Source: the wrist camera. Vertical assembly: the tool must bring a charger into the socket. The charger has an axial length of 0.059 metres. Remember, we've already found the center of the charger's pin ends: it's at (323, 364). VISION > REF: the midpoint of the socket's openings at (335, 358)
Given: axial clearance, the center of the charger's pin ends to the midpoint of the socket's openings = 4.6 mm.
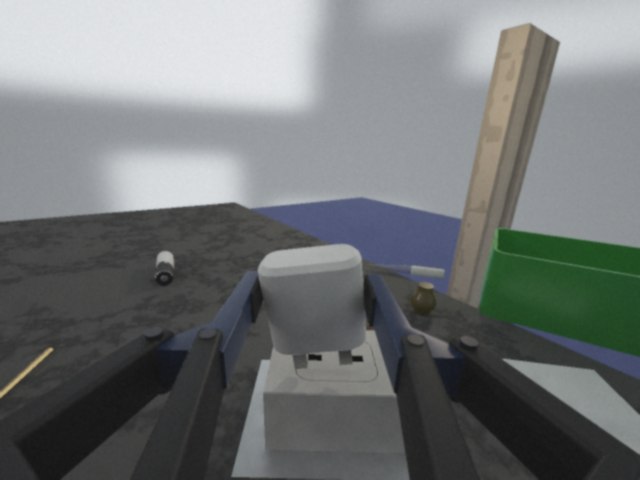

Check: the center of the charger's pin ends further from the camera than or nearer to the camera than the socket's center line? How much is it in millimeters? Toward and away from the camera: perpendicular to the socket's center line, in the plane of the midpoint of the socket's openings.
nearer, 11 mm

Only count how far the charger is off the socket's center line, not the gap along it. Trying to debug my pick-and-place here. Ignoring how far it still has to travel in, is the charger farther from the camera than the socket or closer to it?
Closer

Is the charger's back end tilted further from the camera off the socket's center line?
no

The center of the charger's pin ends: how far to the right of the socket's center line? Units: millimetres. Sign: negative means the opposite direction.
-6

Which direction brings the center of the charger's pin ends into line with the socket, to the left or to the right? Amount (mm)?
right, 6 mm

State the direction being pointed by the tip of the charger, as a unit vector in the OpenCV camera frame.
[0.12, 0.92, 0.38]

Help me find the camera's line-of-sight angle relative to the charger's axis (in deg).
47°

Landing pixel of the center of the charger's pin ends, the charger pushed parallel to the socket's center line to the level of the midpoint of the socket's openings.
(323, 371)

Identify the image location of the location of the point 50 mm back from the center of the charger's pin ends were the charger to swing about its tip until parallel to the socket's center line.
(328, 271)

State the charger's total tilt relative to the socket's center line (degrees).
9°
